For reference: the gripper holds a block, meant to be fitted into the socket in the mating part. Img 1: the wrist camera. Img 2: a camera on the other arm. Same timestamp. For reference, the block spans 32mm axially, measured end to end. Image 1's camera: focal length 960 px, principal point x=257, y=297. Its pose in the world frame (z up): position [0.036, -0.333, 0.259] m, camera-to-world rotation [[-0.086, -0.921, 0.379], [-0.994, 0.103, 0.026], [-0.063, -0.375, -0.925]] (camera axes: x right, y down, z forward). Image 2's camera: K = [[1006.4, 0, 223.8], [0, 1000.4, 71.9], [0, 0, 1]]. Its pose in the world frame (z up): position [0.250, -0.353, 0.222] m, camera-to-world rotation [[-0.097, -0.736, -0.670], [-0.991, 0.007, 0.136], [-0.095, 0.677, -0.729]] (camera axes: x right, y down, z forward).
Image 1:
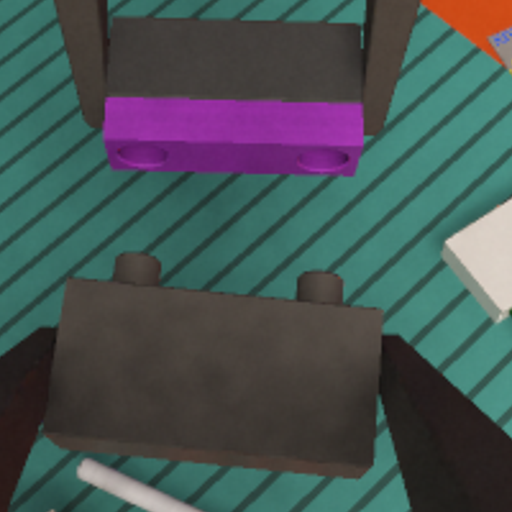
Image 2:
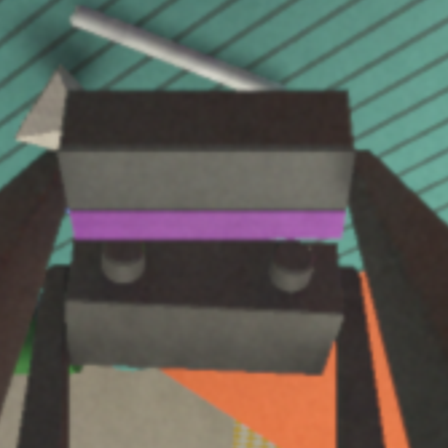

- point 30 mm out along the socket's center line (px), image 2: x=210, y=298
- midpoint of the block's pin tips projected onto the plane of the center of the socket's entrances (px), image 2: x=207, y=191
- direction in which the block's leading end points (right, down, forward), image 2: [0.08, -0.67, -0.74]
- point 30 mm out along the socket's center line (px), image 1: x=229, y=326
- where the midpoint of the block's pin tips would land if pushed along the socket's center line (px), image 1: x=232, y=166
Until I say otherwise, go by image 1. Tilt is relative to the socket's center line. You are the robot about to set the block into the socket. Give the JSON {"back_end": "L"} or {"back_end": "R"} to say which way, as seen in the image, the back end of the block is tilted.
{"back_end": "L"}
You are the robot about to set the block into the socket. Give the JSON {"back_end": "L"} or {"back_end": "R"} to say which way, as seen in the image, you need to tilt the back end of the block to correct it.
{"back_end": "R"}
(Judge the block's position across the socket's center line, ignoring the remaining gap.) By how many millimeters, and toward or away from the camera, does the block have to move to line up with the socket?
3 mm toward the camera.
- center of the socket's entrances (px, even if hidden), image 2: x=208, y=208
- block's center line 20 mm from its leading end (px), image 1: x=216, y=382
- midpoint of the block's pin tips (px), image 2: x=209, y=250
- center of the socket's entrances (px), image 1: x=233, y=158
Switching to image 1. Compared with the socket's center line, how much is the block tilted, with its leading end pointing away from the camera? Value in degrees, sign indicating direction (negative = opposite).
0.3
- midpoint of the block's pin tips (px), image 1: x=229, y=267
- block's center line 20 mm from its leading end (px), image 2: x=201, y=305
